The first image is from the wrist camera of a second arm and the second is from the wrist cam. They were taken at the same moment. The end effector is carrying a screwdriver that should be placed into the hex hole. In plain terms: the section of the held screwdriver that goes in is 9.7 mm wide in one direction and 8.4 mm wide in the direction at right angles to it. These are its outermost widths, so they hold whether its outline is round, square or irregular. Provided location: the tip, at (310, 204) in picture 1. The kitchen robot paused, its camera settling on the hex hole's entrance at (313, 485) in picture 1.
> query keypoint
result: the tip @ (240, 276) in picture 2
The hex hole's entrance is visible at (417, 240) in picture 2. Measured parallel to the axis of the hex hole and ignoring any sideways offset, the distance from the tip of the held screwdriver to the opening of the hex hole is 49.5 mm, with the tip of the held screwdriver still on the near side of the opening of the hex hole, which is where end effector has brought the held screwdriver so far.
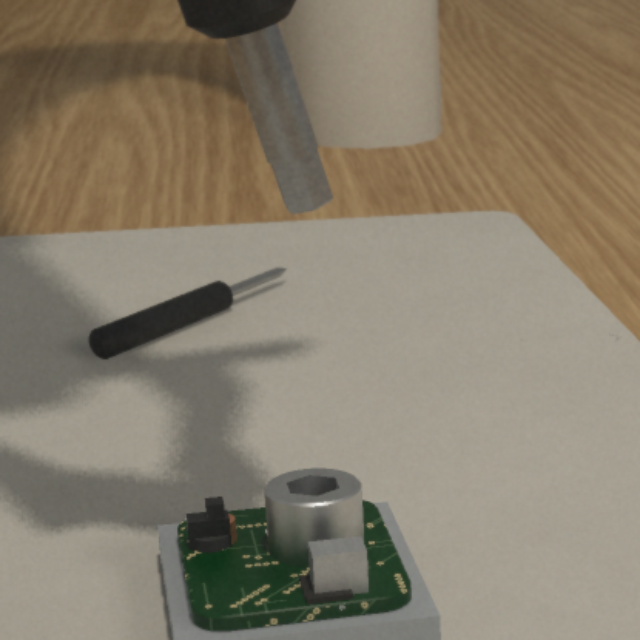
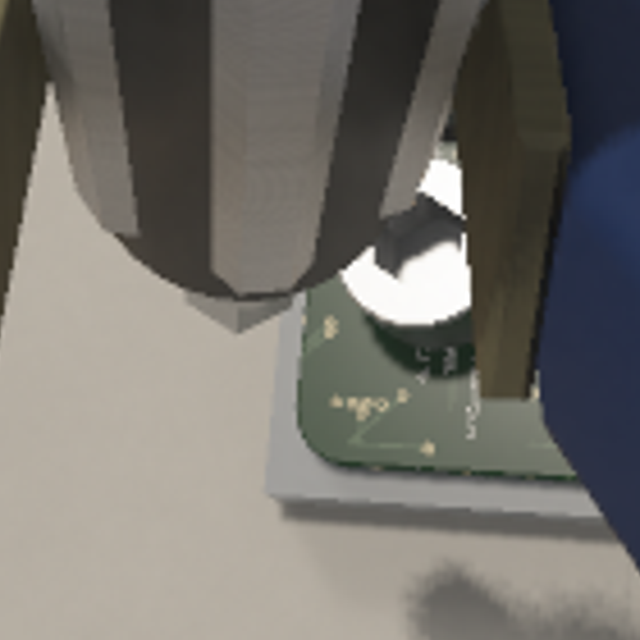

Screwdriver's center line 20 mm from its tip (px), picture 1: (274, 100)
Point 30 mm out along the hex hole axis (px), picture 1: (304, 331)
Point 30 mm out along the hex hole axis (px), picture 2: (357, 165)
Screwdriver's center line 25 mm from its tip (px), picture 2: (244, 192)
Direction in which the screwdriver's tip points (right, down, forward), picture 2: [-0.06, 0.29, 0.95]
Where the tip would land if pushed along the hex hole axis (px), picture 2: (366, 377)
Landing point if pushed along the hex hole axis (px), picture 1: (324, 455)
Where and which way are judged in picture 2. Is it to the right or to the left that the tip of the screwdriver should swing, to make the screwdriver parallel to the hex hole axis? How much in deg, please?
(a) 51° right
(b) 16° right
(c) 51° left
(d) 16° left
b
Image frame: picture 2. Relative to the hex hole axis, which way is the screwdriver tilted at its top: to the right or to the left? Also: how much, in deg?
16° right
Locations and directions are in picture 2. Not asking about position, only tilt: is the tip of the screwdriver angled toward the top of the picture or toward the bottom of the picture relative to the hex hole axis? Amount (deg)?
1° down
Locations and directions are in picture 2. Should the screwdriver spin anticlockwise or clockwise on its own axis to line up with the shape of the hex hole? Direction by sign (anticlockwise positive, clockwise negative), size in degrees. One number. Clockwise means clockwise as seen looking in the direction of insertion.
-3
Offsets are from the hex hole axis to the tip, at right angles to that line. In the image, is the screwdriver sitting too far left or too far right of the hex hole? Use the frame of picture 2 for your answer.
Left
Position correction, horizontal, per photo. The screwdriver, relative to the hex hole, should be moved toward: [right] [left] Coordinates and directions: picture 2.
Right
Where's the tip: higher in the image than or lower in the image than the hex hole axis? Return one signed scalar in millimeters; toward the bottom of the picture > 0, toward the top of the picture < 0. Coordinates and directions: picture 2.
13.9
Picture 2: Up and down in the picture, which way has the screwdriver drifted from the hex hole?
Down
